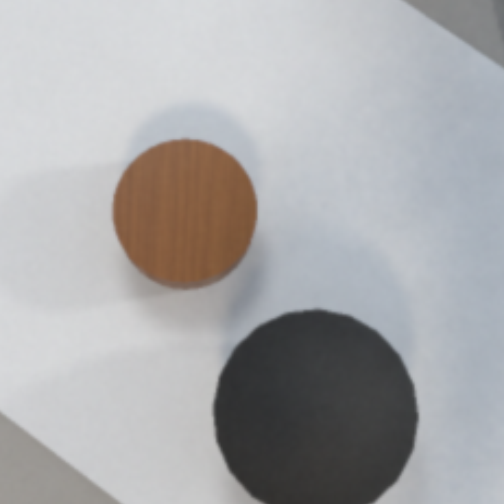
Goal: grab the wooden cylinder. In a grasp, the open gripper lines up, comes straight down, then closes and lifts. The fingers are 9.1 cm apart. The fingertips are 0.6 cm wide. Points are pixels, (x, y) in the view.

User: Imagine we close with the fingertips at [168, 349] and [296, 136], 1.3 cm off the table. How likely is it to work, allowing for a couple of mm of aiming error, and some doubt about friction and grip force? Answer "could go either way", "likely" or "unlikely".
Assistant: could go either way
